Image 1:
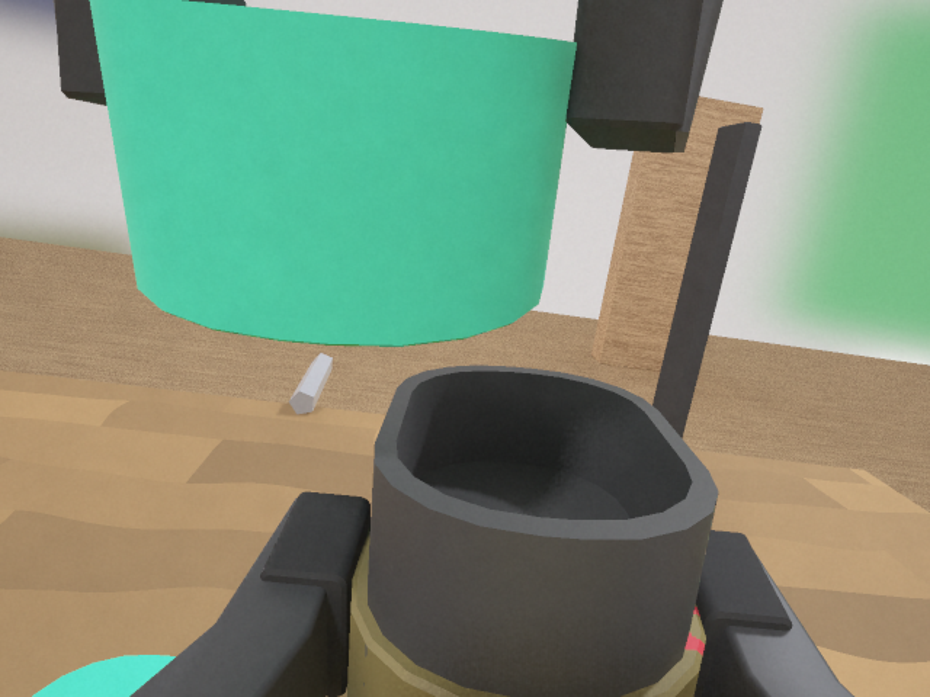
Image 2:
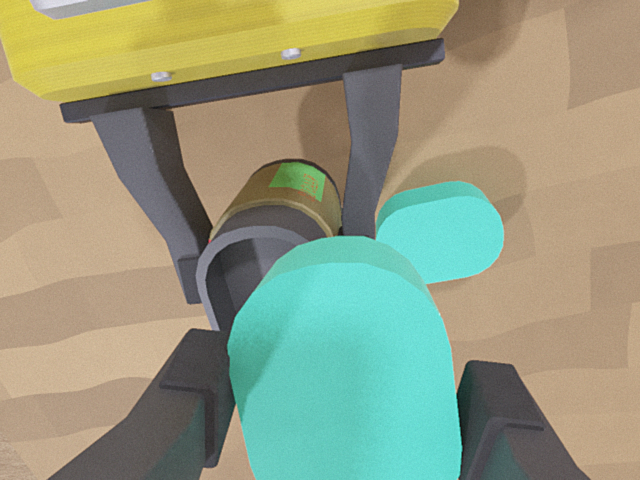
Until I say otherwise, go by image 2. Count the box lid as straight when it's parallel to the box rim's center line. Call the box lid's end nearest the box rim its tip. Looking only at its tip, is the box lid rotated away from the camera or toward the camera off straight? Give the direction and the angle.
Away from the camera, 11°

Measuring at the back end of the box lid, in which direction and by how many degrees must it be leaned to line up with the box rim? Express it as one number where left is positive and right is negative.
-4°

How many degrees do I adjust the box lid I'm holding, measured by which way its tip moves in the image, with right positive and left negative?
-4°

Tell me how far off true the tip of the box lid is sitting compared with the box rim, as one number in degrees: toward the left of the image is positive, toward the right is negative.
-4°

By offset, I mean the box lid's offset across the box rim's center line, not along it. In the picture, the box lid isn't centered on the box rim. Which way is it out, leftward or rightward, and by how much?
Rightward, 21.3 mm

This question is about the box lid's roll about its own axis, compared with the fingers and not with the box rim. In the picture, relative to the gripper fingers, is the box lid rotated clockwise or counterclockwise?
It's rotated counterclockwise.

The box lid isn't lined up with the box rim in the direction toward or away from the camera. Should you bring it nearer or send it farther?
Farther

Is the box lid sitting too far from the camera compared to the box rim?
No
